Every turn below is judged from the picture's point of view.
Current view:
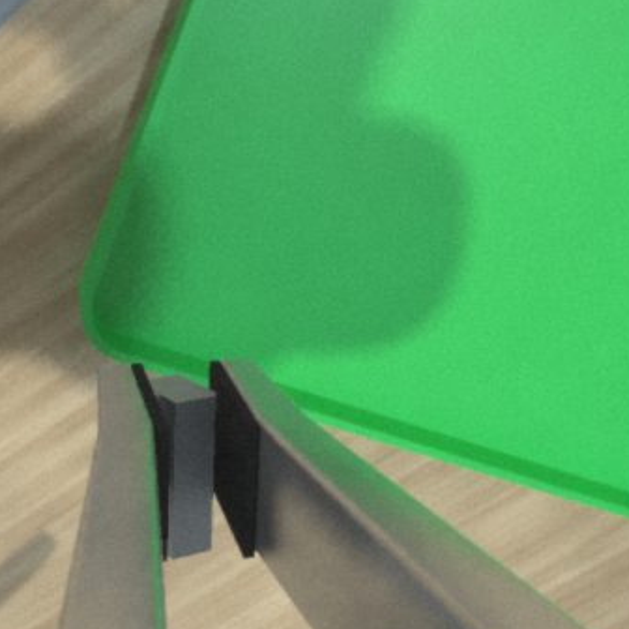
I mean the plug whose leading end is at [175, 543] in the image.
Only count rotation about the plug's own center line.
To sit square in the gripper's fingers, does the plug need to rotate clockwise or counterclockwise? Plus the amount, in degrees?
clockwise, 23°
